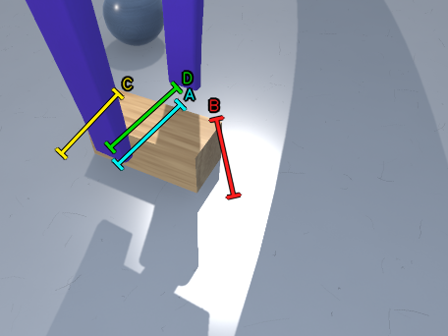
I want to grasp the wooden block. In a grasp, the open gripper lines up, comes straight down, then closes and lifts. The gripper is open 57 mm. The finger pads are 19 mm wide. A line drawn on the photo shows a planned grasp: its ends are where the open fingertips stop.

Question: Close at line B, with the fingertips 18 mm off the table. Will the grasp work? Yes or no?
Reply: No
